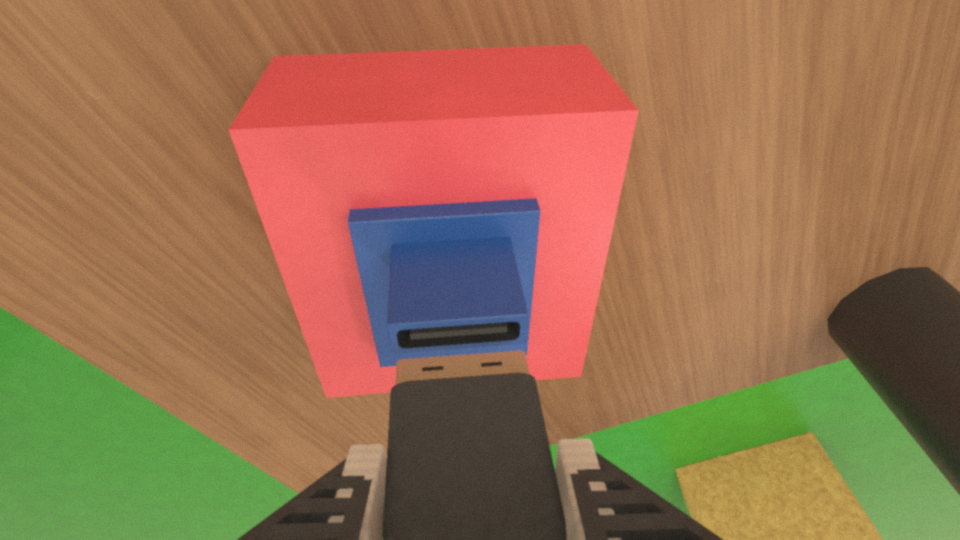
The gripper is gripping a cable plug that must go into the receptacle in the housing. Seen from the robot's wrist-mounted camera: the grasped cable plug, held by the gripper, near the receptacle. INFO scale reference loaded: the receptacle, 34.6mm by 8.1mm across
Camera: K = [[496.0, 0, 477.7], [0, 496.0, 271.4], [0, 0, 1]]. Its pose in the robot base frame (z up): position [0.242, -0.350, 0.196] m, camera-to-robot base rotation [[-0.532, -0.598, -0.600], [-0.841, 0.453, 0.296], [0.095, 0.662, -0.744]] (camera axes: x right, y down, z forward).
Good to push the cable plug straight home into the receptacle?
Yes. It's lined up and straight, so push it straight in.
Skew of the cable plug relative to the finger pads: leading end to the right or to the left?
left
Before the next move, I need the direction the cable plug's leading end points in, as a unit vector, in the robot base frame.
[-0.01, 0.00, -1.00]
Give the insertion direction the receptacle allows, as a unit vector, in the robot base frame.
[0.00, 0.00, -1.00]
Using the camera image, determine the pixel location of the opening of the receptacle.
(459, 335)
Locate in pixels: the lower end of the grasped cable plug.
(461, 363)
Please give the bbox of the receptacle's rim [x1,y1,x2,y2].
[397, 321, 520, 348]
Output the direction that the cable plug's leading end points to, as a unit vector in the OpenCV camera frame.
[-0.09, -0.66, 0.75]
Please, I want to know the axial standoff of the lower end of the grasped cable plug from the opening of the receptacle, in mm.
9.9 mm
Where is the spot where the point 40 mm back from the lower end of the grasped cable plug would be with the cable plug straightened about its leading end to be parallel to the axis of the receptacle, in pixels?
(475, 518)
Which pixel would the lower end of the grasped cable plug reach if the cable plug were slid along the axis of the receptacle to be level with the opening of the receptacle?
(459, 335)
